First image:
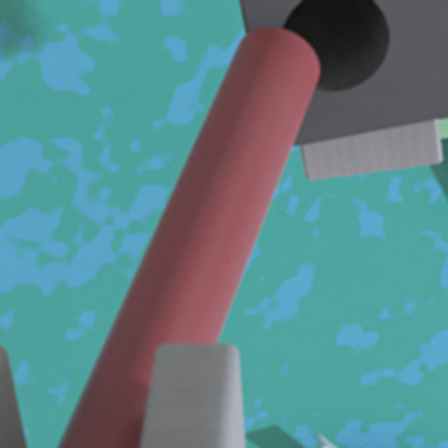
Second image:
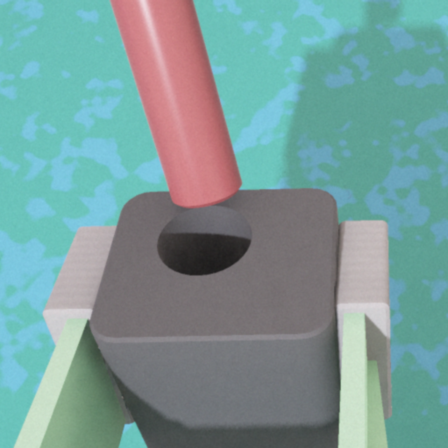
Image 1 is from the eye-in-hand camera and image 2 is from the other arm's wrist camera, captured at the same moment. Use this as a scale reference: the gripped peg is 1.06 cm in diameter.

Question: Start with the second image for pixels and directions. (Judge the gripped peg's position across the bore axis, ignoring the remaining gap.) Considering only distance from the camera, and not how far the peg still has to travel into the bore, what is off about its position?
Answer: It is too far from the camera
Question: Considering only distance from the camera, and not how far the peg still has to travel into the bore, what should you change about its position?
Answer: Move it closer to the camera
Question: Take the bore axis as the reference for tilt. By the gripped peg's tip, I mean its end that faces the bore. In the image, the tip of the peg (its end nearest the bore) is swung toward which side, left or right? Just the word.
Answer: right
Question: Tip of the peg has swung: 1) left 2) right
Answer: 2
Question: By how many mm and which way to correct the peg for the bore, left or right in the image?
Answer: 2 mm left
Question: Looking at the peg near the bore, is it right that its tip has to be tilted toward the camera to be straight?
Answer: No
